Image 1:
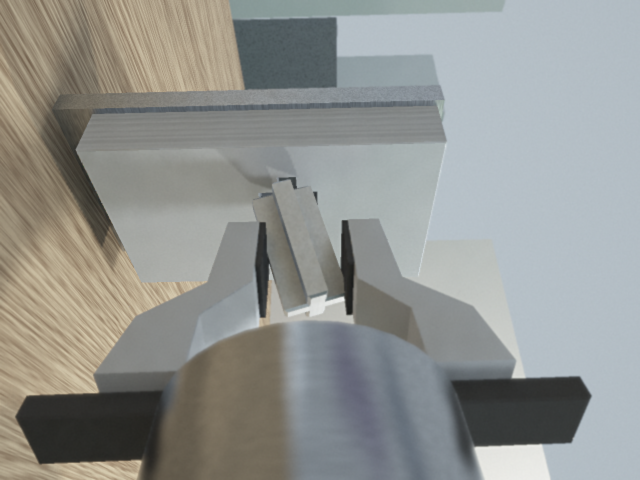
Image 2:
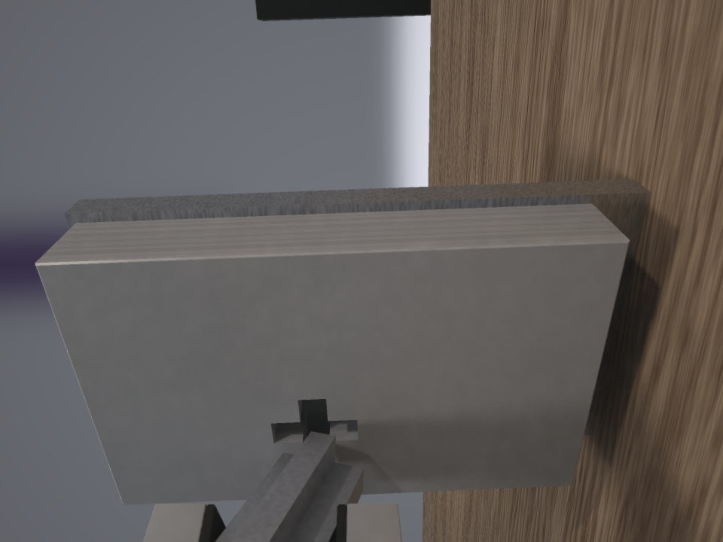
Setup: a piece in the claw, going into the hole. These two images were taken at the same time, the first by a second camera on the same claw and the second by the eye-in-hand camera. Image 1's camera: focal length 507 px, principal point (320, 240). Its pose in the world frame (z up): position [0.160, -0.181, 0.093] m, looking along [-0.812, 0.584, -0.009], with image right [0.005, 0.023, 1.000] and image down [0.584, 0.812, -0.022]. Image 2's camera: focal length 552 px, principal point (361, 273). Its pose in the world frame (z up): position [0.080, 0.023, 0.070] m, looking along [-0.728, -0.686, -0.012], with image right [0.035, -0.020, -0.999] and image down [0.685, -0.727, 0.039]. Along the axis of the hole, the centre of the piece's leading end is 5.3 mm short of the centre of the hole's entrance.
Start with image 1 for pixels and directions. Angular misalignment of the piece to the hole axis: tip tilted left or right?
Left
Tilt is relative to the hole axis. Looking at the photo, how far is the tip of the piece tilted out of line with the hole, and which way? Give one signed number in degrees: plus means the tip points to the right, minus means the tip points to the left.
-18°
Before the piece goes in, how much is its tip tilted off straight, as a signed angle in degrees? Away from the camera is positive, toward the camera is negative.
-15°
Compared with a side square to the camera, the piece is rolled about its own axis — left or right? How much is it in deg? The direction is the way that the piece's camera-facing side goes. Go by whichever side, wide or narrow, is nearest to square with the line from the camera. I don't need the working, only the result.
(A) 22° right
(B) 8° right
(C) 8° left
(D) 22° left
B
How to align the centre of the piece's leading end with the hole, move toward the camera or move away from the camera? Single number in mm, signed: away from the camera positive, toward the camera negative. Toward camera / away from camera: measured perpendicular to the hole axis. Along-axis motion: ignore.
+6.6
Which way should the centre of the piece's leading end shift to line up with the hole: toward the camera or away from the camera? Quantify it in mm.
Away, 6.6 mm
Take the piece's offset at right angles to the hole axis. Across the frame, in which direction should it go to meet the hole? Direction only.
right
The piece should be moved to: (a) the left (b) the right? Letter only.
b
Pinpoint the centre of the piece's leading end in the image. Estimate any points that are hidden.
(281, 195)
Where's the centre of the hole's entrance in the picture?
(288, 198)
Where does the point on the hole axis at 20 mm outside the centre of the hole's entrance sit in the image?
(286, 243)
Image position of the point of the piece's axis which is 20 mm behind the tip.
(298, 249)
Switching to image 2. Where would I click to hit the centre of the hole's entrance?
(315, 431)
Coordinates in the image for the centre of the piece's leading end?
(323, 469)
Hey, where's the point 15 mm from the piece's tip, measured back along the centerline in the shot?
(299, 510)
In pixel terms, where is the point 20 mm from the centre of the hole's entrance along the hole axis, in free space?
(310, 505)
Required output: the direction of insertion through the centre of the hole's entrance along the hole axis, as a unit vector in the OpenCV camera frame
[-0.03, -0.49, 0.87]
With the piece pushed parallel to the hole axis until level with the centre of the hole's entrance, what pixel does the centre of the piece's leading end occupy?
(324, 452)
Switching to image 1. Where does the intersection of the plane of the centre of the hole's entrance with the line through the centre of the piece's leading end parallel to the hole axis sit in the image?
(281, 184)
